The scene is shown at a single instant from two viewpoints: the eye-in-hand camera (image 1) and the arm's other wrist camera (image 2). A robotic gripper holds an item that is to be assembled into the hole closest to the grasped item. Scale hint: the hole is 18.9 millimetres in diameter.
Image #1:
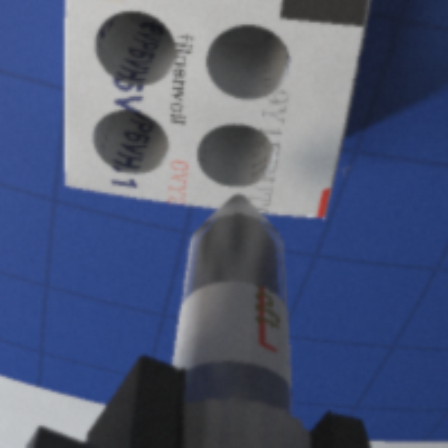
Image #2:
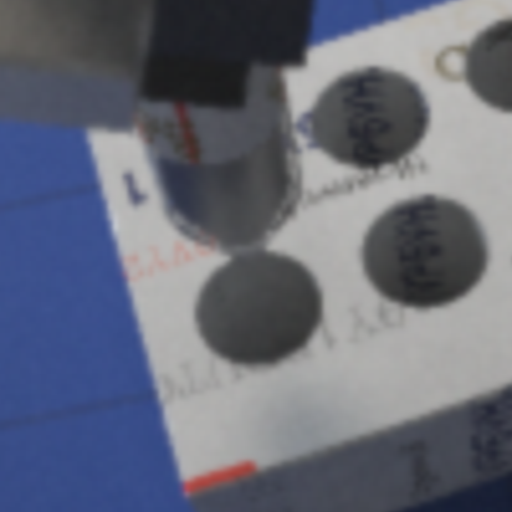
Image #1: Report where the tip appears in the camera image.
(238, 202)
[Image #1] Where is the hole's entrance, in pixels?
(235, 156)
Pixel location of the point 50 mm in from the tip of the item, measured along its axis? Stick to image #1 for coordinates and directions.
(231, 383)
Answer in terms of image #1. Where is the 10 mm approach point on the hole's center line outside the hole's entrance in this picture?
(233, 180)
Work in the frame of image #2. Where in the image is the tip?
(246, 248)
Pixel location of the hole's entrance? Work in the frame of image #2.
(258, 307)
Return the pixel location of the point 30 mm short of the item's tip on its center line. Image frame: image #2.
(214, 123)
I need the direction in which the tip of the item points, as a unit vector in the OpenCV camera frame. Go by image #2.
[0.18, 0.60, 0.78]
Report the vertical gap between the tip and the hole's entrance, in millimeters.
19.5 mm
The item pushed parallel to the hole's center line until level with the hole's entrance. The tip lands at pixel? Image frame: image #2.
(268, 313)
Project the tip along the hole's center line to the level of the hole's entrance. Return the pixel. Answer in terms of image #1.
(242, 153)
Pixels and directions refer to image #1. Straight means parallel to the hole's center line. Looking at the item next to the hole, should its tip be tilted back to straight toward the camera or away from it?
Its tip should be tilted back toward the camera.
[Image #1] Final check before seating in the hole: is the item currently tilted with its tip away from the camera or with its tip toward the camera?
It is tilted with its tip 2.1° away from the camera.
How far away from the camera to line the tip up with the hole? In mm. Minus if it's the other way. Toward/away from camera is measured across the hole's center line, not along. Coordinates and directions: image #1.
1.0
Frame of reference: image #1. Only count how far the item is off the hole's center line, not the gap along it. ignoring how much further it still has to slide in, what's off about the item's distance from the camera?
it's too close
